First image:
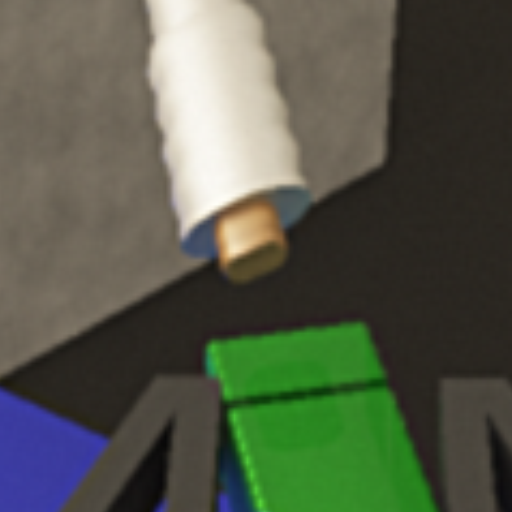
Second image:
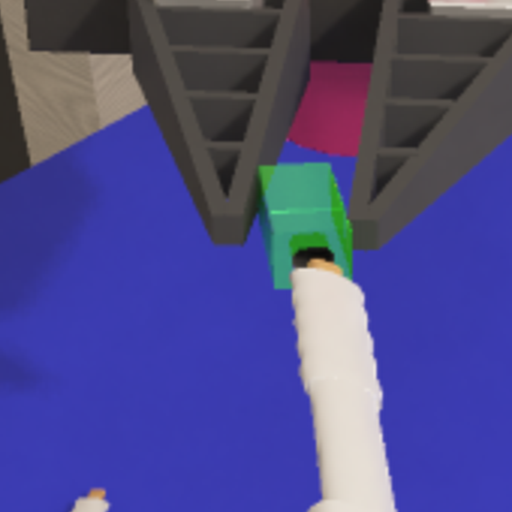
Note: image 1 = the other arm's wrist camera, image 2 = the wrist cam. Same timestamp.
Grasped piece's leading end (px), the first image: (255, 261)
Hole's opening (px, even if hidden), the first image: (287, 383)
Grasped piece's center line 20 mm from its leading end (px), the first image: (221, 113)
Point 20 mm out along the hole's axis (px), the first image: (232, 220)
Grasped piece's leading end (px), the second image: (324, 269)
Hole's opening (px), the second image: (313, 259)
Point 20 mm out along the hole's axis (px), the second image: (333, 329)
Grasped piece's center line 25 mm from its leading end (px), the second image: (338, 365)
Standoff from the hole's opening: 9.8 mm
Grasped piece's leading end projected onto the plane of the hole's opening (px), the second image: (314, 237)
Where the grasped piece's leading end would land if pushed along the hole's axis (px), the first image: (284, 345)

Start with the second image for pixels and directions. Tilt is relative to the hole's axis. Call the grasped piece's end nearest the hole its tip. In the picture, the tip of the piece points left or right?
right

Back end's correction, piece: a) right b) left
a

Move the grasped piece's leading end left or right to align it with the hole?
Left

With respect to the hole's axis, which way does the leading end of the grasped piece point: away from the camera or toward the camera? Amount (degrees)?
Away, 0.8°

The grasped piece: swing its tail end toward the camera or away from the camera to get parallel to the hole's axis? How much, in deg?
Away, 0.8°

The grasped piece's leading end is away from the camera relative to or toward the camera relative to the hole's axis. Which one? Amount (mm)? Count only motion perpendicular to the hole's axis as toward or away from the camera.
Toward, 3.2 mm

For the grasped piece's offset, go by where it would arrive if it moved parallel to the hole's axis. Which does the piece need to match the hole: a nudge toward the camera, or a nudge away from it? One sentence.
It needs a nudge away from the camera.

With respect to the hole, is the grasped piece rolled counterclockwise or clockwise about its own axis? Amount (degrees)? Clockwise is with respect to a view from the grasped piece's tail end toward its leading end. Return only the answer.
Clockwise, 24.1°

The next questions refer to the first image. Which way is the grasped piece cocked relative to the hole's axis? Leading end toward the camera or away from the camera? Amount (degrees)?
Toward, 1.0°
